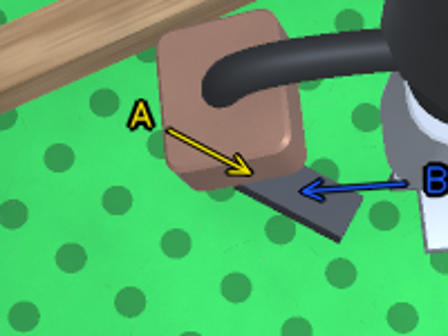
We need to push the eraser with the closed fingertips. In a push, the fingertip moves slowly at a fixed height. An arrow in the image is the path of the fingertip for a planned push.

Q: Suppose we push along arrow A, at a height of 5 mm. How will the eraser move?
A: It slides along with almost no turn.
